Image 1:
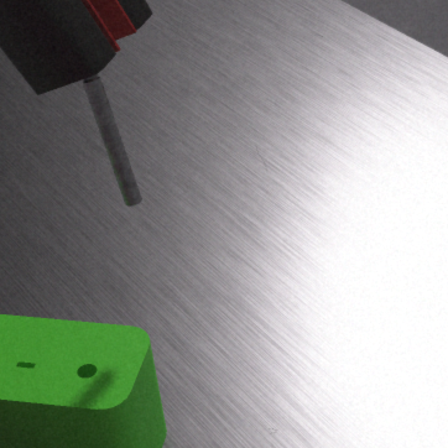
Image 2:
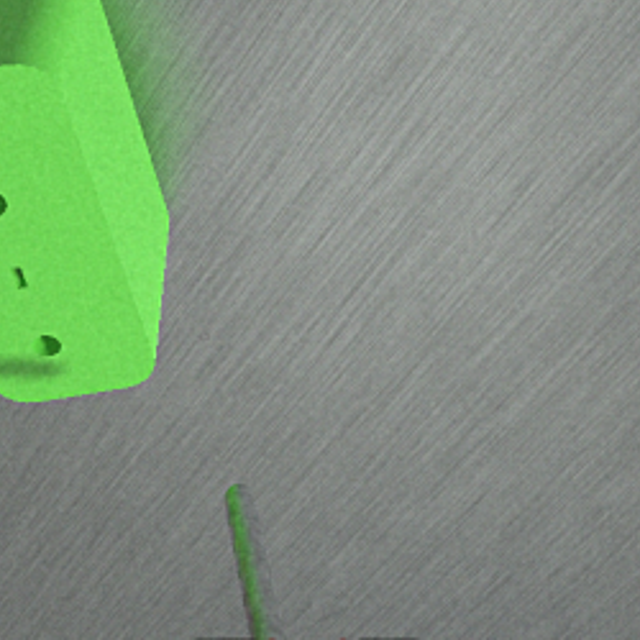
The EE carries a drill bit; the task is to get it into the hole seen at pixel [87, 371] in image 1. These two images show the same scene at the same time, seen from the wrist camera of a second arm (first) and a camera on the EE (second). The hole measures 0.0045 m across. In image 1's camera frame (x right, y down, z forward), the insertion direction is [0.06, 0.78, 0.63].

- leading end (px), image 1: (134, 203)
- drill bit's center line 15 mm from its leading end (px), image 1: (113, 142)
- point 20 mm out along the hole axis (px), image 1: (71, 304)
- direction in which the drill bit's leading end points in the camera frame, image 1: [0.26, 0.89, 0.38]
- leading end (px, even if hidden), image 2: (238, 495)
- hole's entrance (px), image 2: (46, 345)
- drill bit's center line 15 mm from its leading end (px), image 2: (255, 579)
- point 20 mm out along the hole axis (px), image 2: (22, 463)
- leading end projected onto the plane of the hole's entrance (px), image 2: (241, 342)
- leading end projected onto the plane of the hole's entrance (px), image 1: (149, 287)
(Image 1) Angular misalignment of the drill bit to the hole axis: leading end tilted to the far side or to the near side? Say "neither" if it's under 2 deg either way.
near side
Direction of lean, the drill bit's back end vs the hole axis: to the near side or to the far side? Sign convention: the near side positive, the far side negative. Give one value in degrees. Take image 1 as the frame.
-18
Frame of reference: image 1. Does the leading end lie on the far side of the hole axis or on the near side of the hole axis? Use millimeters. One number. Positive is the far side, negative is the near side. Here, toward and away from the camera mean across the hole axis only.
24.0
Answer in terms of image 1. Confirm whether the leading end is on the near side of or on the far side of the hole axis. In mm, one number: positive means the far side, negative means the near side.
24.0
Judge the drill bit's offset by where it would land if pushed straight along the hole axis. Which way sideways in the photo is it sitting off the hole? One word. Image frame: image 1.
right
